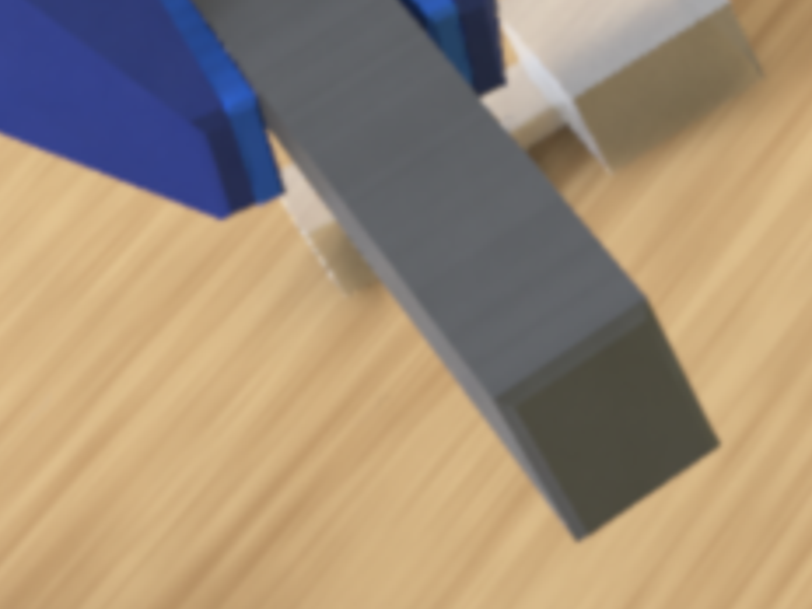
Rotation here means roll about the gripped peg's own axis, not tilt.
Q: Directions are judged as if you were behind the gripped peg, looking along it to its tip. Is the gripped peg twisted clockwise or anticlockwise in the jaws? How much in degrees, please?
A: Clockwise, 9 degrees
